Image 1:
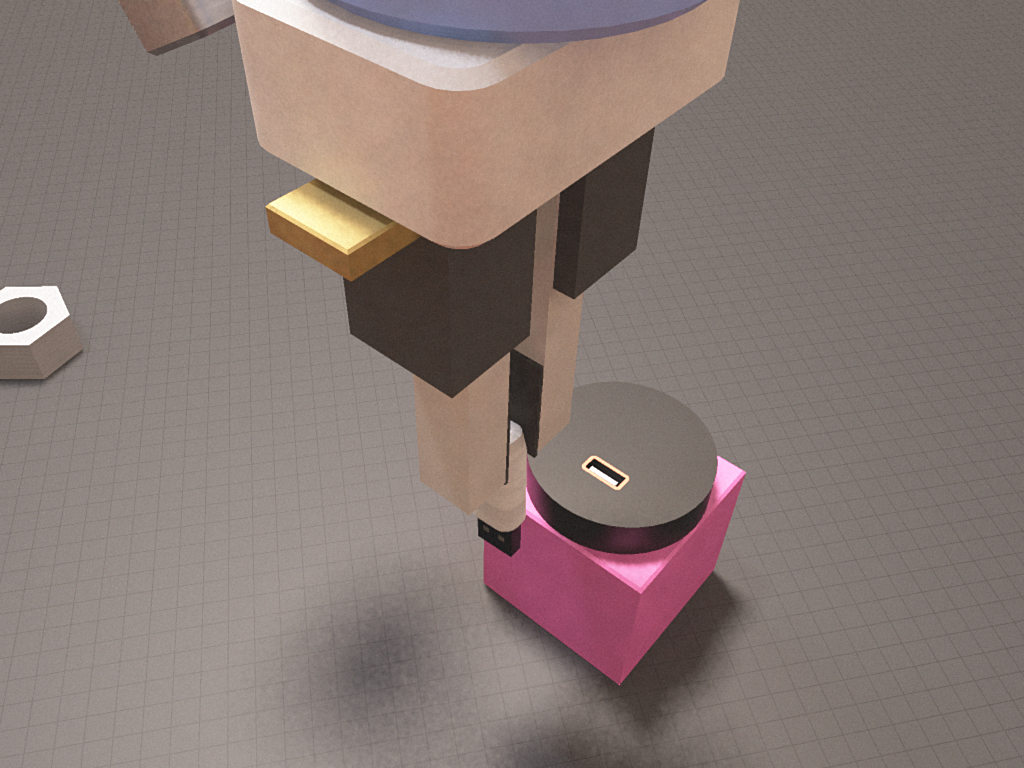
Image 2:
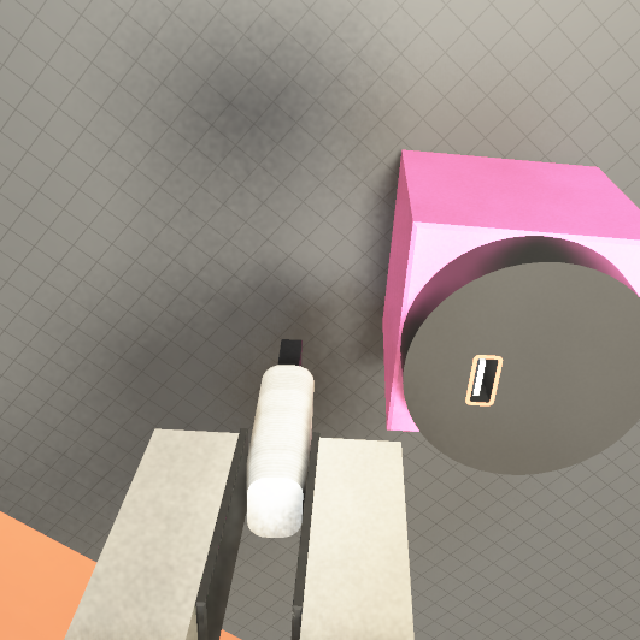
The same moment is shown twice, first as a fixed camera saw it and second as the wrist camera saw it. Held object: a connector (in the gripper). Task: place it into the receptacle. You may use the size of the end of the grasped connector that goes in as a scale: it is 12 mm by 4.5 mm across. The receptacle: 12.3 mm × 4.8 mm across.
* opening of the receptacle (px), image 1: (605,472)
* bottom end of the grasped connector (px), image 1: (499,542)
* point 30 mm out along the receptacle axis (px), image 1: (616,405)
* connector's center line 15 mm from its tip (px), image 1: (498,505)
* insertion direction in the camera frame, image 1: [-0.03, 0.70, 0.71]
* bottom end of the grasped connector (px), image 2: (291,363)
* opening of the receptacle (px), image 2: (483,380)
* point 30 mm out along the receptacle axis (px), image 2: (508,475)
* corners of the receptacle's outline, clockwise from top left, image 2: (477,358), (498,359), (489,402), (469,401)
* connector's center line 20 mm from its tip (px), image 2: (285,418)
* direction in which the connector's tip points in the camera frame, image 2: [-0.07, -0.40, 0.91]
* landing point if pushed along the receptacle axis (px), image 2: (293,348)
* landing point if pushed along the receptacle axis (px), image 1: (498,553)
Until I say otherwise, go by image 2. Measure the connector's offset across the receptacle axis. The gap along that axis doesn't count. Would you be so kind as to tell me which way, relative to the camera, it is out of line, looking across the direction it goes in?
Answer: Toward the camera
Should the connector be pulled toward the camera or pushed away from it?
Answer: pushed
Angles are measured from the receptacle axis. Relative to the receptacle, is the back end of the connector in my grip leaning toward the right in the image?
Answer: Yes
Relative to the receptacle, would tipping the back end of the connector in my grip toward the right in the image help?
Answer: No
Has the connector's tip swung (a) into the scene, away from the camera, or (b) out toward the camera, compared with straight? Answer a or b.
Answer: a
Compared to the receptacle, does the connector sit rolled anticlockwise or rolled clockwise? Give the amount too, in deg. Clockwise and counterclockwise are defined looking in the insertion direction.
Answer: 0.6° anticlockwise
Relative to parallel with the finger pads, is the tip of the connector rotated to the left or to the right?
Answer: left
